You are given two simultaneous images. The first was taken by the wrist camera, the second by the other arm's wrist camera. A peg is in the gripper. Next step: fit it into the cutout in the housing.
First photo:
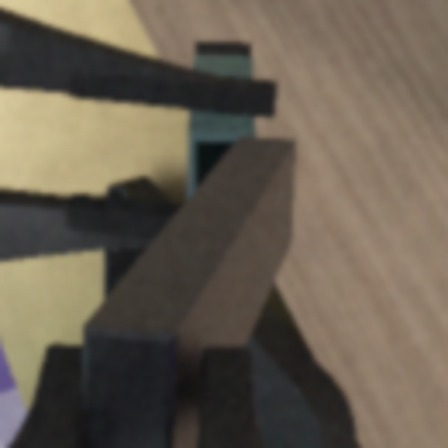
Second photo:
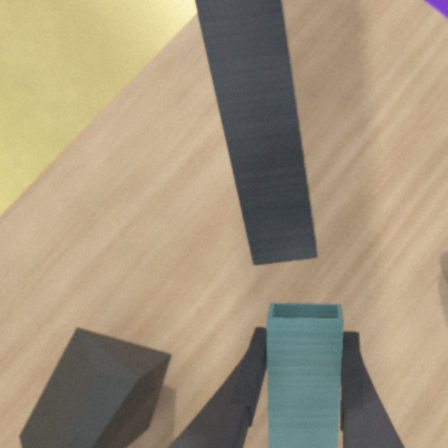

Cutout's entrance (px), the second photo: (305, 311)
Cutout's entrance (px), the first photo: (220, 189)
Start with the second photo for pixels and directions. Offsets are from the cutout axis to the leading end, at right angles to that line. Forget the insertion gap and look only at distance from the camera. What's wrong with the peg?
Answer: Too far from the camera.
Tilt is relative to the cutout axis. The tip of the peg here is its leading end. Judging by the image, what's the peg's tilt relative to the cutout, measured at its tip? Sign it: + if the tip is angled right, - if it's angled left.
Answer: 9°
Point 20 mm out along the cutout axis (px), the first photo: (219, 232)
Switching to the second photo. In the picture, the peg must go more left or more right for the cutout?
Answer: More right
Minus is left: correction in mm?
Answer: 5.8 mm
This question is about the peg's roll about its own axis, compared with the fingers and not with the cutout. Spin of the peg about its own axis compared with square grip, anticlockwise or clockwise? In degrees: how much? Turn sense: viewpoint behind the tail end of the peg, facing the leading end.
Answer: 1 degree clockwise
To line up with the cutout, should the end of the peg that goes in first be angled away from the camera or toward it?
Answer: toward
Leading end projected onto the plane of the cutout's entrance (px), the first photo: (265, 160)
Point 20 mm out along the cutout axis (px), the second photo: (306, 245)
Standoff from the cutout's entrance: 14.4 mm
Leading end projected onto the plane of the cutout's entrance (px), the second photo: (286, 300)
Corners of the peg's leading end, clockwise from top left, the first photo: (245, 139), (292, 142), (288, 237), (242, 234)
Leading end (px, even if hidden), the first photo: (267, 189)
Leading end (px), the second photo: (286, 255)
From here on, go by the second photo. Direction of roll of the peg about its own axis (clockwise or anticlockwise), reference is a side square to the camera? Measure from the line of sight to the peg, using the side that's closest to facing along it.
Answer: Clockwise
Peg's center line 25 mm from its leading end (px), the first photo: (246, 223)
